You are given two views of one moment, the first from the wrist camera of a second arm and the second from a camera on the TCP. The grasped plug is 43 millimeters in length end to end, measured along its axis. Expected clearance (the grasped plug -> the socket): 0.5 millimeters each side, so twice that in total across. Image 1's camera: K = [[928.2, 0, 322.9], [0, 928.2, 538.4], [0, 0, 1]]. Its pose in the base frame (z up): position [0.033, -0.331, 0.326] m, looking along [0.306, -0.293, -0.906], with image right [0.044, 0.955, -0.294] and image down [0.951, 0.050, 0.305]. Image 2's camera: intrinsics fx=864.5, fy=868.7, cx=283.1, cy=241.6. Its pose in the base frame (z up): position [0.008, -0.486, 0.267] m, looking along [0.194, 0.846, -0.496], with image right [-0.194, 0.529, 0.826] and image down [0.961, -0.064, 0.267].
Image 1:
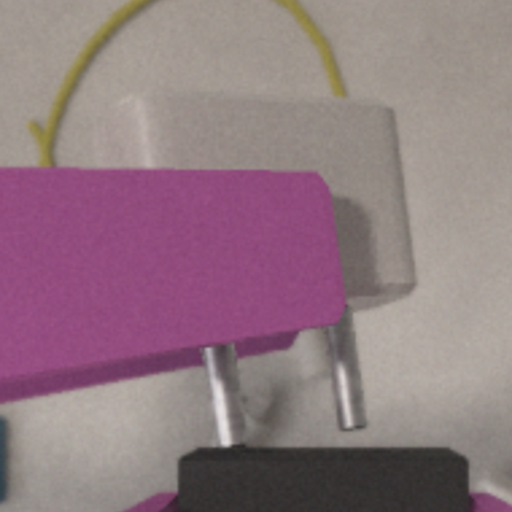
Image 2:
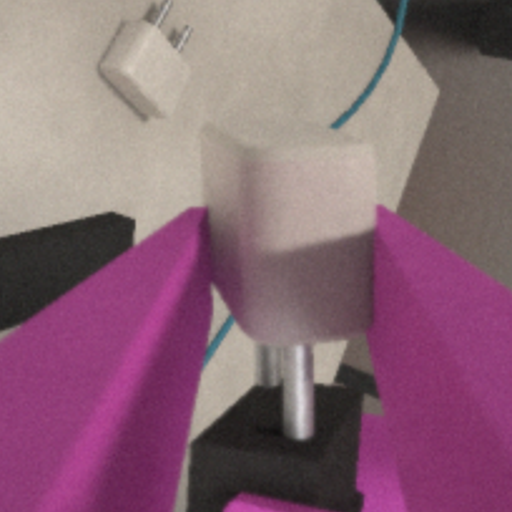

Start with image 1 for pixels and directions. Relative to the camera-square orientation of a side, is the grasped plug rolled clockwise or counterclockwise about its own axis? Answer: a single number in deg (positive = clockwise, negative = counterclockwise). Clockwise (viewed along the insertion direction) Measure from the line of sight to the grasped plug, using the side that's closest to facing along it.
-27.4

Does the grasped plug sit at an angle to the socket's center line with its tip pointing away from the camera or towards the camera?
Towards

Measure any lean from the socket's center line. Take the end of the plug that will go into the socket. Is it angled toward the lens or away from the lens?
Toward the lens

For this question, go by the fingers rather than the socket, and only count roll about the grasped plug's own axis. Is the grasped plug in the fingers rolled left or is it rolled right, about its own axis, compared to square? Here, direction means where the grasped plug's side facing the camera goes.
Right

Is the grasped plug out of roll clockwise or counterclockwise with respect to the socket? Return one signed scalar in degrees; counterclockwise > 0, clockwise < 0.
29.4
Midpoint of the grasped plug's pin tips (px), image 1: [295, 439]
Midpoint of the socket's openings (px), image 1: [323, 451]
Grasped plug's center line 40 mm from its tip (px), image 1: [251, 142]
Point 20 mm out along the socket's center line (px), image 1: [323, 304]
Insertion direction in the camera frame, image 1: [0.00, 0.99, 0.17]
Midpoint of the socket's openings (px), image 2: [287, 411]
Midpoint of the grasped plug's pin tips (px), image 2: [282, 408]
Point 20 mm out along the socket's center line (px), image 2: [296, 288]
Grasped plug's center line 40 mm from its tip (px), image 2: [278, 152]
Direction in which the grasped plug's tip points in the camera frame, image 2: [0.01, 0.97, 0.24]
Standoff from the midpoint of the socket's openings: 2 mm
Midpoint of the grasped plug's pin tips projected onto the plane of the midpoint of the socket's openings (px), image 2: [281, 418]
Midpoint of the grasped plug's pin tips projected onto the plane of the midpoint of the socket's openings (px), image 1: [295, 451]

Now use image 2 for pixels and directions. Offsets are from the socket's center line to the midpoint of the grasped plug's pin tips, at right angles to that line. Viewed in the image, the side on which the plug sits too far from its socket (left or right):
Left
